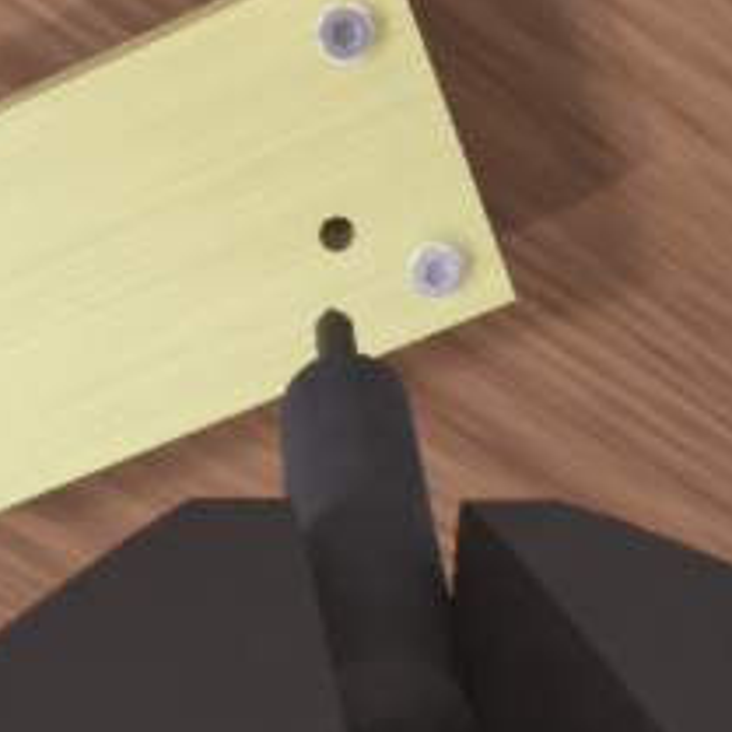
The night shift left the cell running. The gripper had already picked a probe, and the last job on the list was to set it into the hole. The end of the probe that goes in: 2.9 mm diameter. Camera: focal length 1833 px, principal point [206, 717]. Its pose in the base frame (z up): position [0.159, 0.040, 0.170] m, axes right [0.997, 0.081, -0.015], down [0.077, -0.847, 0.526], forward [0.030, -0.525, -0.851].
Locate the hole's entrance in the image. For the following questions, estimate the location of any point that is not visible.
[337, 234]

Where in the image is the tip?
[331, 309]

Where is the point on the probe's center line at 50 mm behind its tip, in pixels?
[373, 639]

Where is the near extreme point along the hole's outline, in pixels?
[334, 216]

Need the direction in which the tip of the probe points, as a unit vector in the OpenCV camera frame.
[0.02, -0.53, 0.85]

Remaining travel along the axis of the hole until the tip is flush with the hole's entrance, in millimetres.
25.7 mm

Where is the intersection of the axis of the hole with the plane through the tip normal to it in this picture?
[352, 337]

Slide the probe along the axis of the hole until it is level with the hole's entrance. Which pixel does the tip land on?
[318, 209]

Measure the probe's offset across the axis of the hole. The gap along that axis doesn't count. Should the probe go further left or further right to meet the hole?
right

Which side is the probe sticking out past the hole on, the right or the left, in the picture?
left

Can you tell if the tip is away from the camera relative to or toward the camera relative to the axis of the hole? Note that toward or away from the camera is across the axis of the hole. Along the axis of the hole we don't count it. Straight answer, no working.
Toward

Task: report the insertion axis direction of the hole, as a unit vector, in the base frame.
[0.00, 0.00, -1.00]

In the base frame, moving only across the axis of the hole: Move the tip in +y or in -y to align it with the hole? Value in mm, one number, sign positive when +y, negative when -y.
-2.0

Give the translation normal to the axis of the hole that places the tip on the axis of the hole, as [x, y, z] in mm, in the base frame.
[1.8, -2.0, 0.0]
